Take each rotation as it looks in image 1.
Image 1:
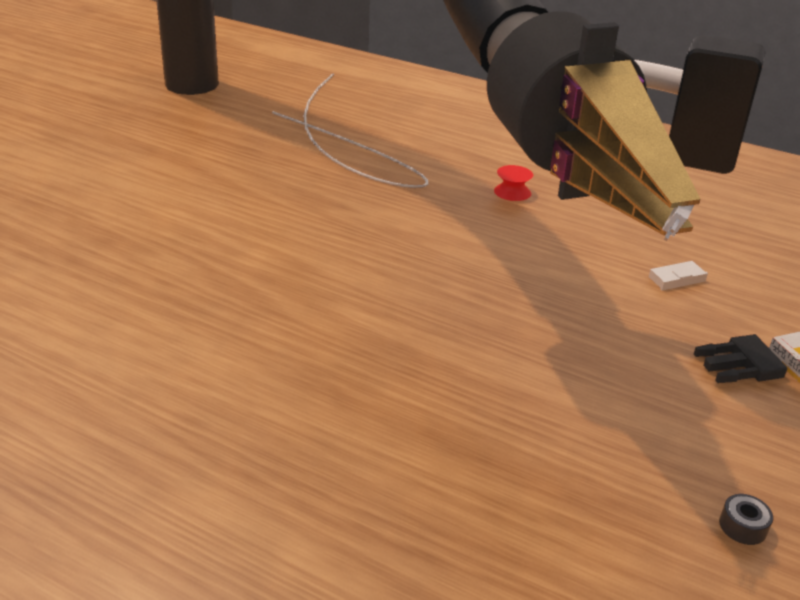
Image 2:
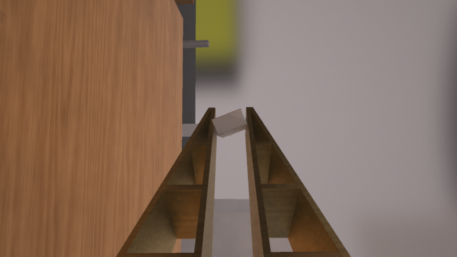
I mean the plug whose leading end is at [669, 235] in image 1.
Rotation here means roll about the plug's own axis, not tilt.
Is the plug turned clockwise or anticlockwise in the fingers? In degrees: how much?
20° clockwise
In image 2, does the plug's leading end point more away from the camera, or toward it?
away
